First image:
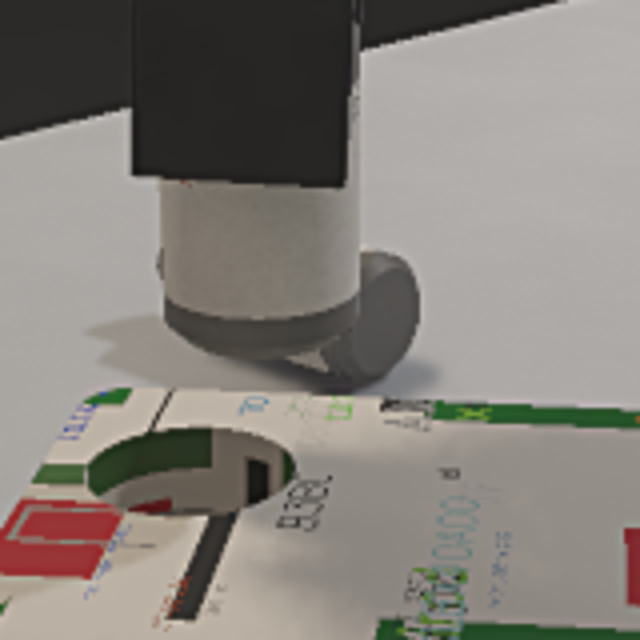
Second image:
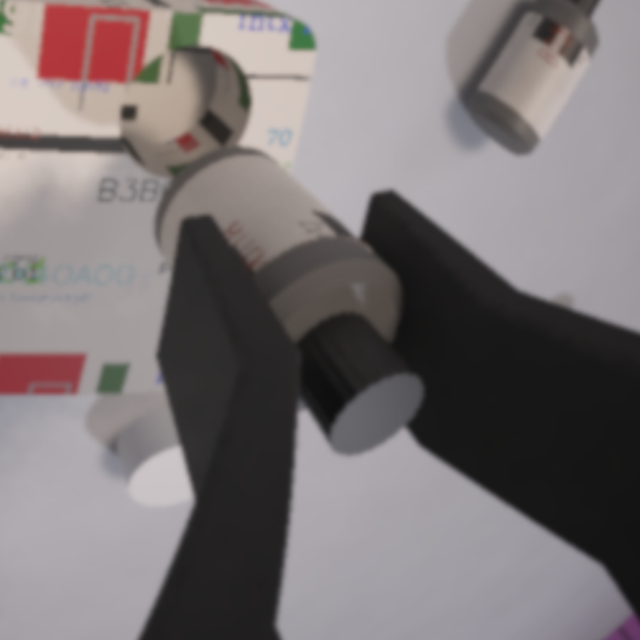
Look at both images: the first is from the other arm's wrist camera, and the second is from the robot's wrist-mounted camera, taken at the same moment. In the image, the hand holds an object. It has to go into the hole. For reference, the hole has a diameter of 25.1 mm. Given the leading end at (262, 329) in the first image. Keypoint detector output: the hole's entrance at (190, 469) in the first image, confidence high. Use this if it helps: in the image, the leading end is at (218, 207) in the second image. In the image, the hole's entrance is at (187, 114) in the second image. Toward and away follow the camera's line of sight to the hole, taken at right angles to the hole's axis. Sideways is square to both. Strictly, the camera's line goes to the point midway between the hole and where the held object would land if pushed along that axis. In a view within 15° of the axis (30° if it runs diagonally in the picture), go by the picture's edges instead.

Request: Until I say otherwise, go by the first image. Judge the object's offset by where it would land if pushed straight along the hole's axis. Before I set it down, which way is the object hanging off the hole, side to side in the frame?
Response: Right

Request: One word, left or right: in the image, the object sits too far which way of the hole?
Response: right
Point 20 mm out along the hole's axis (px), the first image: (185, 314)
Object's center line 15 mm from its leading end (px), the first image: (260, 206)
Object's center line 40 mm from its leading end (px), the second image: (338, 363)
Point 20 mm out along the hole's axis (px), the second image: (230, 160)
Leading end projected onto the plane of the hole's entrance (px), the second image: (181, 160)
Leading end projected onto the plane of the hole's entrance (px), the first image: (265, 471)
